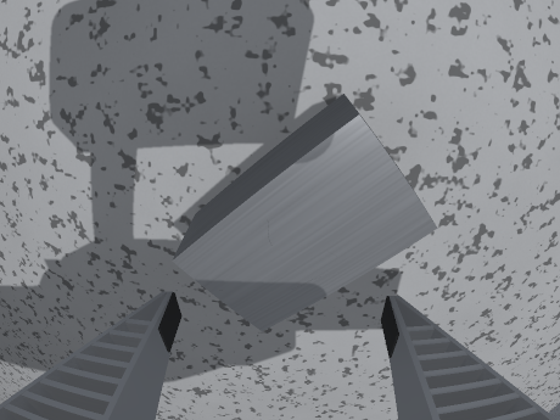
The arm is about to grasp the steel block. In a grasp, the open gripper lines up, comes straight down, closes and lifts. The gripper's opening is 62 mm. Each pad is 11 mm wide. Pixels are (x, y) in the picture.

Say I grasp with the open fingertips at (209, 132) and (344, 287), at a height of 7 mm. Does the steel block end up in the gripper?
Yes
